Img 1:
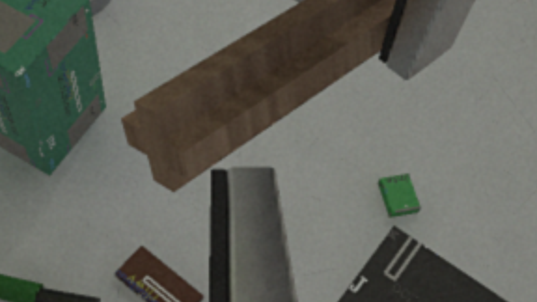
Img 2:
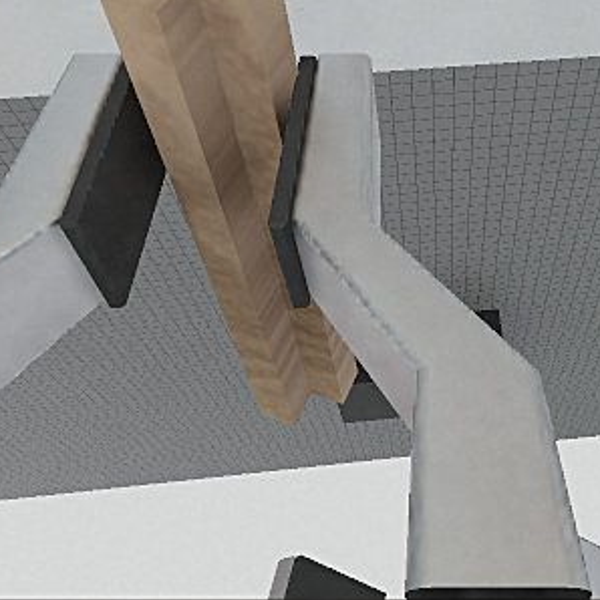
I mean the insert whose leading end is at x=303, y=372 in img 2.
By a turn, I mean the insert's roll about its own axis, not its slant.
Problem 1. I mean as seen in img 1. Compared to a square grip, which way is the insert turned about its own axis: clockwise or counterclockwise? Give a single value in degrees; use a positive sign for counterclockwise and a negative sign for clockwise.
18.6
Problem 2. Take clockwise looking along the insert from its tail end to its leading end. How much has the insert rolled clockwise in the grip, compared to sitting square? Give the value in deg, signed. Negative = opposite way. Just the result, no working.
18.6
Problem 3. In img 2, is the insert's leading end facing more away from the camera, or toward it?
Away
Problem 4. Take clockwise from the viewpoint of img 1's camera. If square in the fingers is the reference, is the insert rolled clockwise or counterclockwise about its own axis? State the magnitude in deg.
Counterclockwise, 18.6°
